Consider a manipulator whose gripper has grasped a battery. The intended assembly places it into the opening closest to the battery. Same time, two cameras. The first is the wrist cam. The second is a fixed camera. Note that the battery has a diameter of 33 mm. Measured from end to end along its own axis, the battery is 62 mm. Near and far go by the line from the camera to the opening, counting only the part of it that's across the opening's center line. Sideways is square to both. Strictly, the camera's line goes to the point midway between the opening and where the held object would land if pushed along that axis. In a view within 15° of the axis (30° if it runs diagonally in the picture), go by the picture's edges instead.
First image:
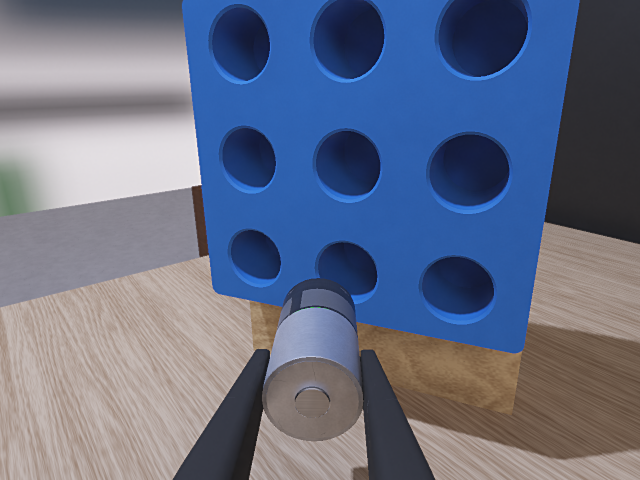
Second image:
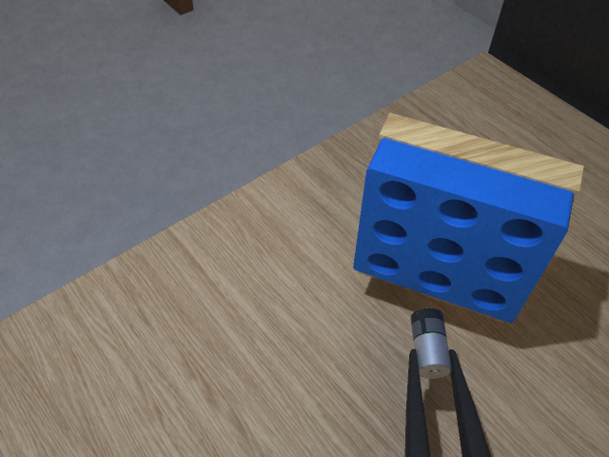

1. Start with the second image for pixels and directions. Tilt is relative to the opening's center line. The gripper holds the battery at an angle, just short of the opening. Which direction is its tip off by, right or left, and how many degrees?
Left, 22 degrees
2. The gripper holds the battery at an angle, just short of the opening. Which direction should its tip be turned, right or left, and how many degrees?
Right, 22 degrees
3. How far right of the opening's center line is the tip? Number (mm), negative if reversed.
3
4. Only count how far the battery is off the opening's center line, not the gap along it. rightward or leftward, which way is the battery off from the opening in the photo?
rightward
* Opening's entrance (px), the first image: (345, 273)
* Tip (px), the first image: (318, 311)
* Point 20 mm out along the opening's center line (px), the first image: (331, 288)
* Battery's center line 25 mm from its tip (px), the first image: (316, 341)
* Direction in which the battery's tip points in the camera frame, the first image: [0.03, -0.32, 0.95]
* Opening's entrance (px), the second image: (434, 281)
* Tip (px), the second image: (426, 316)
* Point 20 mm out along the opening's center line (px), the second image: (429, 296)
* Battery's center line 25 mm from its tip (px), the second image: (429, 338)
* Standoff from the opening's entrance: 43 mm
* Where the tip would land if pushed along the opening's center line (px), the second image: (437, 283)
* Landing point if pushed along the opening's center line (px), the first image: (351, 274)
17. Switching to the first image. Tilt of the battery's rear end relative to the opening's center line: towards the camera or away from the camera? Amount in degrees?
15 degrees towards
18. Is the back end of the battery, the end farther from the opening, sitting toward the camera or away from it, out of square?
Toward the camera
